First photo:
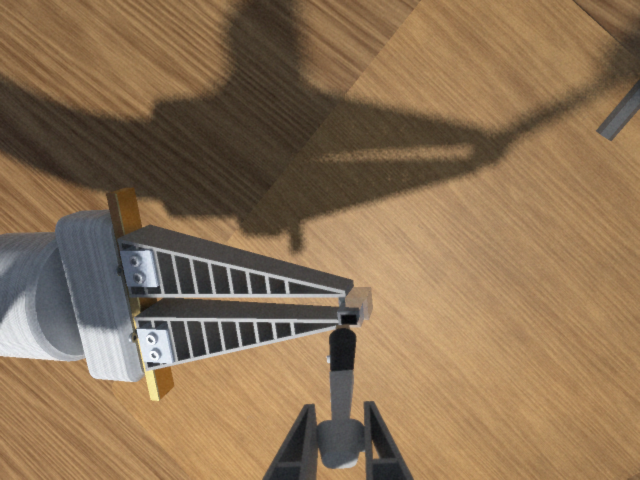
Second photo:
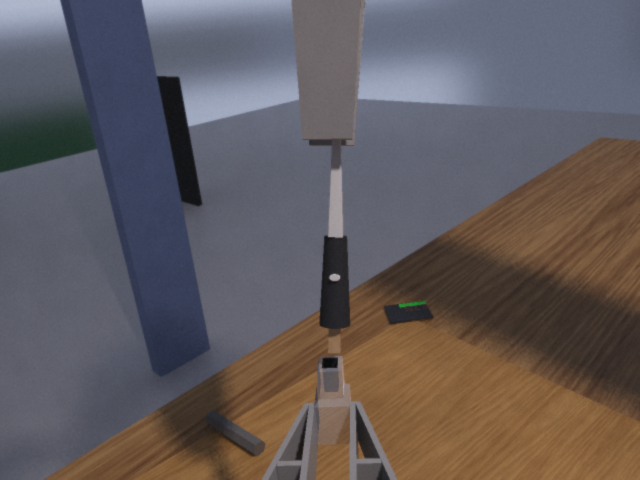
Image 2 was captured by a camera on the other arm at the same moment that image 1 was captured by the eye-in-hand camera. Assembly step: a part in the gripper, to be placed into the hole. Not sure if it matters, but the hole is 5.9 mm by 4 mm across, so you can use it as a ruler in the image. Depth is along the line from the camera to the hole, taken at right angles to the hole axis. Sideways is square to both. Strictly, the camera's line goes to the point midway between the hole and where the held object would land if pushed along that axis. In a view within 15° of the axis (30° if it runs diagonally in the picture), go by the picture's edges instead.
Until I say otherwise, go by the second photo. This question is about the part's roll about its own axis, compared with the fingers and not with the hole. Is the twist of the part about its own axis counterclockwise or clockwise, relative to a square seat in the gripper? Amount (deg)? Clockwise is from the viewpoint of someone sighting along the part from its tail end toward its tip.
counterclockwise, 2°
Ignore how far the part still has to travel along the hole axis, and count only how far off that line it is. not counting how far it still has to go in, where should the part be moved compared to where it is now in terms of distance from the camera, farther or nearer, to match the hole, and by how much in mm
farther, 2 mm
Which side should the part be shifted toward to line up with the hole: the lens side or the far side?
the far side
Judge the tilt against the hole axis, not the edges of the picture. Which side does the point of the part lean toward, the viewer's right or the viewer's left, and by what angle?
The viewer's left, 5°
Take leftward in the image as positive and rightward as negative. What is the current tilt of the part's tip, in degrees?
5°
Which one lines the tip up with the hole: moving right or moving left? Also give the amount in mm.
left, 2 mm
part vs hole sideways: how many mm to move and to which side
2 mm, left
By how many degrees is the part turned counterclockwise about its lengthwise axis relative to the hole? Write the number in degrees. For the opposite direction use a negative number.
0
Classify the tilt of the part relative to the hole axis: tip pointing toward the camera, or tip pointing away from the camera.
toward
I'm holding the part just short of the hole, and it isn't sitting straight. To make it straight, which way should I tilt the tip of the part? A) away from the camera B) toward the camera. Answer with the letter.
A
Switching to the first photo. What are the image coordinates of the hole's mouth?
(348, 319)
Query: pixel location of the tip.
(343, 328)
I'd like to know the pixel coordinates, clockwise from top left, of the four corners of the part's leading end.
(335, 325), (349, 324), (350, 331), (336, 332)
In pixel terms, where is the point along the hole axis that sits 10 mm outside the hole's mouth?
(343, 331)
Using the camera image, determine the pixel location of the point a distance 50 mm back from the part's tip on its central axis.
(340, 411)
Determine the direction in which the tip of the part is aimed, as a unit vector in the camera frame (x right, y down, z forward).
[0.05, -0.34, 0.94]
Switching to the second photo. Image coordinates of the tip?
(334, 351)
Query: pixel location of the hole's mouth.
(330, 362)
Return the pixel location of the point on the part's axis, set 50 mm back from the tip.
(336, 168)
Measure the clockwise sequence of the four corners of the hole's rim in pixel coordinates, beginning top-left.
(323, 358), (337, 357), (336, 367), (322, 368)
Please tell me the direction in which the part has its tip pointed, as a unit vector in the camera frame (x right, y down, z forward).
[-0.01, 1.00, 0.08]
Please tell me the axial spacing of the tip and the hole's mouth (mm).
4 mm
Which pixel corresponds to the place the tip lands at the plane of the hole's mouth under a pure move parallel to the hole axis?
(335, 365)
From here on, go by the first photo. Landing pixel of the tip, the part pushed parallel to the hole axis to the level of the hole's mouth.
(345, 323)
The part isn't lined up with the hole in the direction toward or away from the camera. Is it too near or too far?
Too far
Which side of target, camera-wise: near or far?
Far.
